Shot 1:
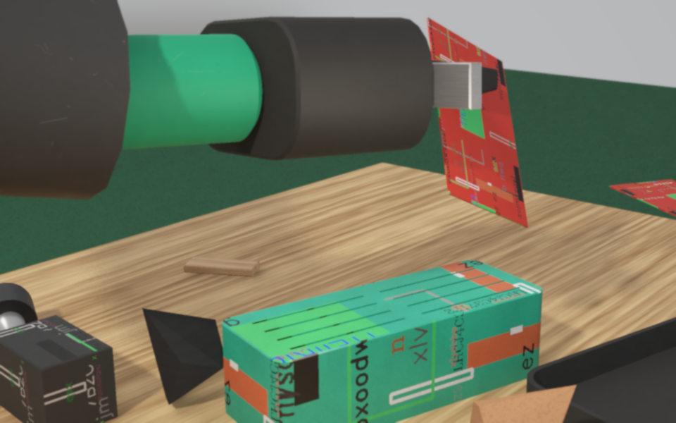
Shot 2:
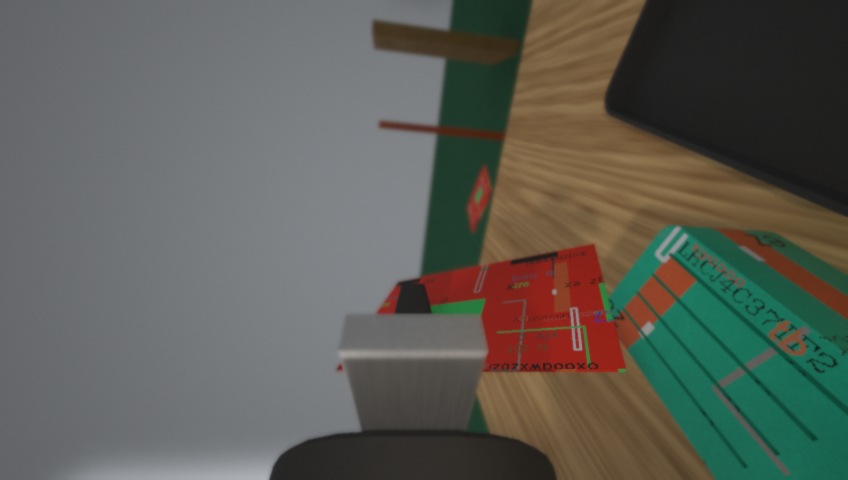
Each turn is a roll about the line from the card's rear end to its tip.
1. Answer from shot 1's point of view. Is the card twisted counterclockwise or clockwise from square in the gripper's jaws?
Clockwise
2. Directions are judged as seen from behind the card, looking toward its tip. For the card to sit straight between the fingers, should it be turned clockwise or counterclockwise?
Clockwise
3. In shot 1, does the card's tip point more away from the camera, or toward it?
Toward
